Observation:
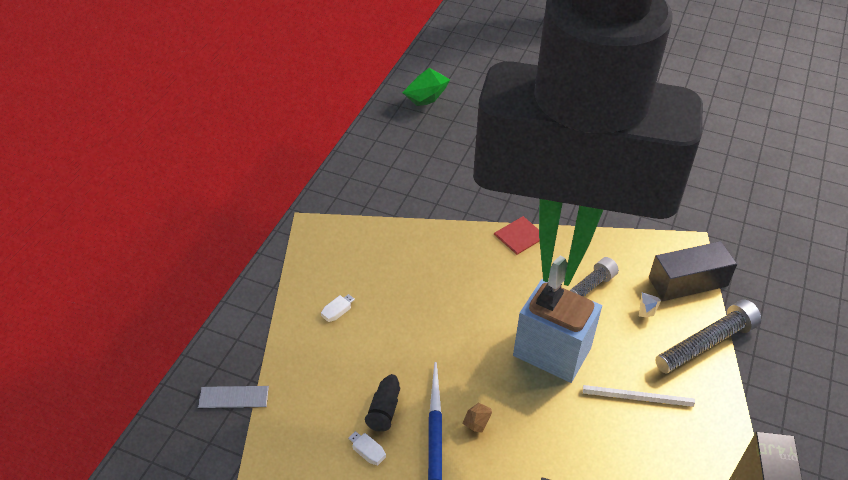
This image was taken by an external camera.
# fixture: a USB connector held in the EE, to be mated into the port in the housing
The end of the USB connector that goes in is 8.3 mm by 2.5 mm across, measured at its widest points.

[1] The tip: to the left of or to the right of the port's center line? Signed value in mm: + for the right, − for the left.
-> 3.3
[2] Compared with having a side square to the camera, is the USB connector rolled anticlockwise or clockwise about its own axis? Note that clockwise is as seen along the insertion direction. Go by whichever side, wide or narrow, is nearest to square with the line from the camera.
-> clockwise
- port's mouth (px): (551, 287)
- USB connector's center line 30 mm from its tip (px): (559, 260)
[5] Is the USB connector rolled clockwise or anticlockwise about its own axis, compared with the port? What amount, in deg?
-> Unclear from this view: probably between 26 deg clockwise and 2 deg anticlockwise. I'd look again from closer, or from another side.
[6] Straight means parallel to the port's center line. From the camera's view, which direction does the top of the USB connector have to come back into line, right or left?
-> Right
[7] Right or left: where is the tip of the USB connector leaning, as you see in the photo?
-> right
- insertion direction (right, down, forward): [-0.01, 0.68, 0.73]
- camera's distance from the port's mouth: 65.8 cm
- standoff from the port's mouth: 0.2 mm
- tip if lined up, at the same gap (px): (551, 287)
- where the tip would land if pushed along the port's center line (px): (556, 289)
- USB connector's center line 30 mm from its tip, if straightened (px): (561, 261)
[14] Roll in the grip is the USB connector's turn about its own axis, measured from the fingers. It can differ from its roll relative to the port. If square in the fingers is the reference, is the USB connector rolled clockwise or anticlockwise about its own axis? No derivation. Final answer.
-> clockwise
